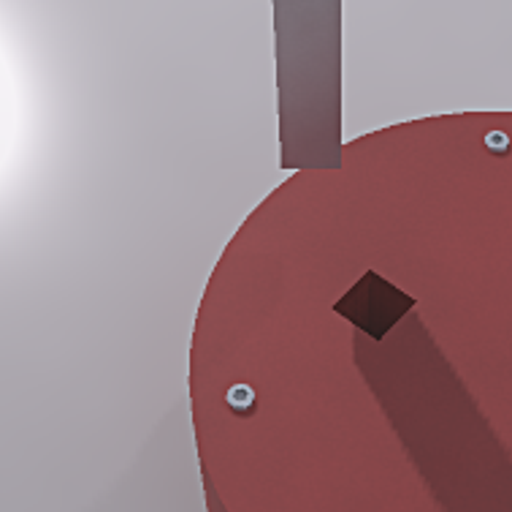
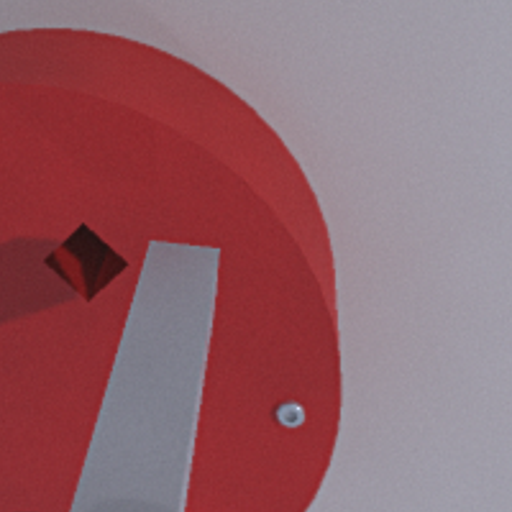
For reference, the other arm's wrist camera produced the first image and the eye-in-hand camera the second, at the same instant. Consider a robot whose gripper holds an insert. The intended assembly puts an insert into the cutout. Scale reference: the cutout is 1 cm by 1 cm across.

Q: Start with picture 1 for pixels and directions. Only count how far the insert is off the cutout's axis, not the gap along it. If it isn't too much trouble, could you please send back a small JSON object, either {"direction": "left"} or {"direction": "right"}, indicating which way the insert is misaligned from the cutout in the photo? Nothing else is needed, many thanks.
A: {"direction": "left"}
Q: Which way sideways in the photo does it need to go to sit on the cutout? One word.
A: right
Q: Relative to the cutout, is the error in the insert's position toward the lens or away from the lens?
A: Away from the lens
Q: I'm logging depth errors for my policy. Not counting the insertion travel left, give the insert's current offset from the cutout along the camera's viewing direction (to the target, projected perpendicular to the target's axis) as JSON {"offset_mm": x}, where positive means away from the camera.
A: {"offset_mm": 16.7}
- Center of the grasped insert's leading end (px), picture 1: (311, 145)
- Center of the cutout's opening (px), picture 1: (373, 304)
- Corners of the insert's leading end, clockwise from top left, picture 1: (282, 123), (341, 123), (340, 168), (281, 168)
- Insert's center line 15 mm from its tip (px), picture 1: (310, 80)
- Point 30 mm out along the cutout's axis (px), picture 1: (377, 188)
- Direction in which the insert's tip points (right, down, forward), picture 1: [-0.03, 0.63, 0.78]
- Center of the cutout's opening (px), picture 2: (85, 262)
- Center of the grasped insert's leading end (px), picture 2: (182, 275)
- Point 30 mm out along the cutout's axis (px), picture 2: (45, 361)
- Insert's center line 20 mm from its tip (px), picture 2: (166, 351)
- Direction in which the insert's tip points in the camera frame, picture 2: [0.22, -0.33, 0.92]
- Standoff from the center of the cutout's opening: 19.8 mm
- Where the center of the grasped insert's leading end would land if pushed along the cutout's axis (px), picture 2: (195, 216)
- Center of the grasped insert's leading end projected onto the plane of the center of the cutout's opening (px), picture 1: (313, 221)
